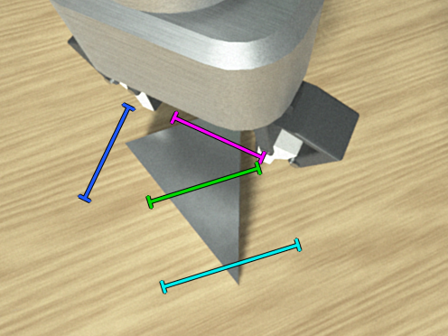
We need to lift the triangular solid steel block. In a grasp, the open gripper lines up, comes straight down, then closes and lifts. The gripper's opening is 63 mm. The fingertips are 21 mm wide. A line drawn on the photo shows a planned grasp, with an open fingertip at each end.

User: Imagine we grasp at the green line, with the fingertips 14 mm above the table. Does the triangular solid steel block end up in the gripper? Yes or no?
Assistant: Yes
